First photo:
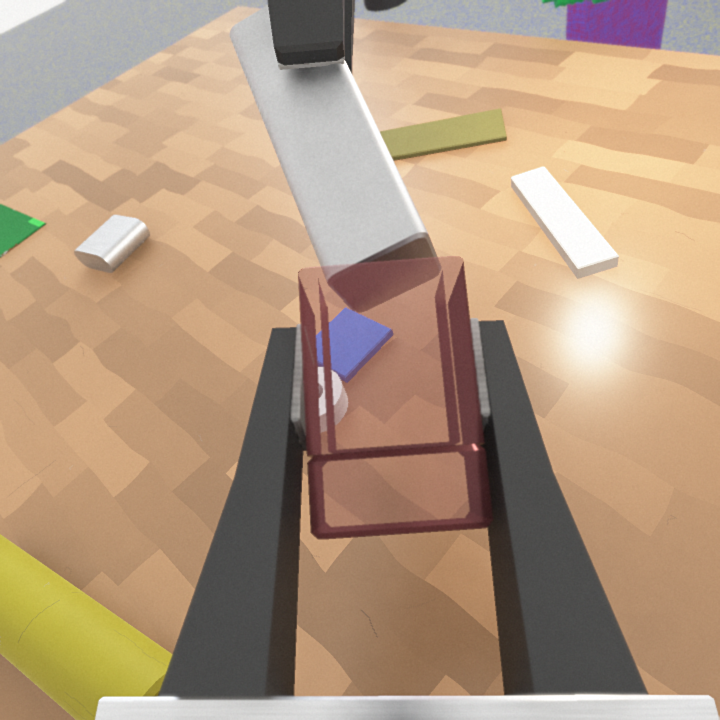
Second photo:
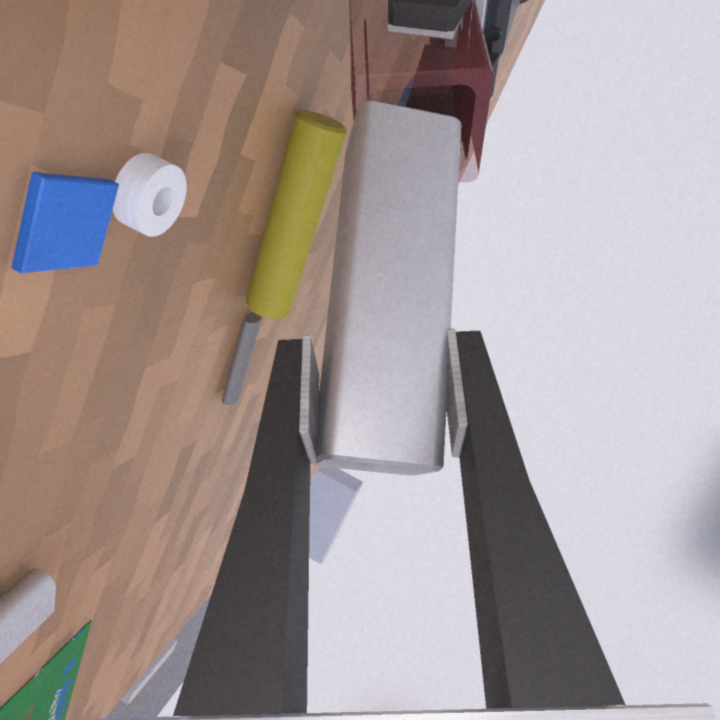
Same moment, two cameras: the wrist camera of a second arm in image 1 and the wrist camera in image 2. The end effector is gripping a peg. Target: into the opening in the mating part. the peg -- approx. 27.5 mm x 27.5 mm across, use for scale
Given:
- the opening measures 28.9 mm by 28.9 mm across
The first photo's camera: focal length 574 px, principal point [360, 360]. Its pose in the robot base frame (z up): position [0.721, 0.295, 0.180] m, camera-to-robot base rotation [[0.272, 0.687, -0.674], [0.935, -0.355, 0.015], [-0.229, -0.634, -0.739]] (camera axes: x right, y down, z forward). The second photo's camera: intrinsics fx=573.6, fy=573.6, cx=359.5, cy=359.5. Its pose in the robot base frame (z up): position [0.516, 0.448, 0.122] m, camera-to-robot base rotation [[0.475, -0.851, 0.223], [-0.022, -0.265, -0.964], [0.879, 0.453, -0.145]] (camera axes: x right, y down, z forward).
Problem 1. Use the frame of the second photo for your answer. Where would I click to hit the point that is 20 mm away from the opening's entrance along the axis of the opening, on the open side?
[425, 183]
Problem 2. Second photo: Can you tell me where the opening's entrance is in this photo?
[419, 134]
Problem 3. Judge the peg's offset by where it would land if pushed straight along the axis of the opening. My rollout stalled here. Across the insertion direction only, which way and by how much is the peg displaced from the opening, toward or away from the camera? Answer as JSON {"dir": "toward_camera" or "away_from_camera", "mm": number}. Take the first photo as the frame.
{"dir": "away_from_camera", "mm": 6}
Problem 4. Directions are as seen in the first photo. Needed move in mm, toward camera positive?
6 mm
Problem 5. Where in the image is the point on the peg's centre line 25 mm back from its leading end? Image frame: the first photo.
[355, 202]
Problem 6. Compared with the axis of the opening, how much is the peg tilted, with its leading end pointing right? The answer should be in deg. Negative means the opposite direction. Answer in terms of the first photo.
+17
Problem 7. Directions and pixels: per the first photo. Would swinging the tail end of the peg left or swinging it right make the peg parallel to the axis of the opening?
Right
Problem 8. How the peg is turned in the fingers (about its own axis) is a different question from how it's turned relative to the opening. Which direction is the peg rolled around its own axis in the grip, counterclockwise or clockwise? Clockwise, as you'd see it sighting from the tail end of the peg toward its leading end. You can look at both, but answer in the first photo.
Clockwise
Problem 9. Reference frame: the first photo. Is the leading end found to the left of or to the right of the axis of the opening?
Right
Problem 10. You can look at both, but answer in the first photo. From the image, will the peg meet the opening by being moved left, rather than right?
Yes
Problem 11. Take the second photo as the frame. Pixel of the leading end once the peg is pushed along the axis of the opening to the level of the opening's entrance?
[399, 128]
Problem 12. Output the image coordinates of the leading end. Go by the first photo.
[388, 278]
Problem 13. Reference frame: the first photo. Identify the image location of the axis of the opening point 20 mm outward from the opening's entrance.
[374, 214]
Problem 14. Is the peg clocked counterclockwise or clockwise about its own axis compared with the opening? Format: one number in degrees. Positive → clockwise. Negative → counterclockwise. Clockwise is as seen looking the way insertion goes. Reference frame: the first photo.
+14
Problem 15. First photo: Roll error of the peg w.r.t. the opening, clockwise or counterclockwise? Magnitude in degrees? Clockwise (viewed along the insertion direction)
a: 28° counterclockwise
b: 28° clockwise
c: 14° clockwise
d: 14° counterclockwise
c
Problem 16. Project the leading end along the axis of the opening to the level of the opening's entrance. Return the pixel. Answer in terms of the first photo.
[390, 295]
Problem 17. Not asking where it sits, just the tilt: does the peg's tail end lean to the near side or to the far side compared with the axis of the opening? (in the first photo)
Far side
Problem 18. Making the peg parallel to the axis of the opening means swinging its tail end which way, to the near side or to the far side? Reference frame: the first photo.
Near side
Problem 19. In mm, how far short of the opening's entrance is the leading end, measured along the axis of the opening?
5 mm
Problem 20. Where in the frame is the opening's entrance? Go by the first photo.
[380, 288]
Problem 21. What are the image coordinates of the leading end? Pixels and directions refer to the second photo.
[400, 138]
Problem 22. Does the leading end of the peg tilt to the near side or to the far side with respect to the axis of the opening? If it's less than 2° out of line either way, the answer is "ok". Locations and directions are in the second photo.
Near side
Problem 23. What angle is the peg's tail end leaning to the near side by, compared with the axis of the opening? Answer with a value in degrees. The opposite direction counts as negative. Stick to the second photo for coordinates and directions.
-16
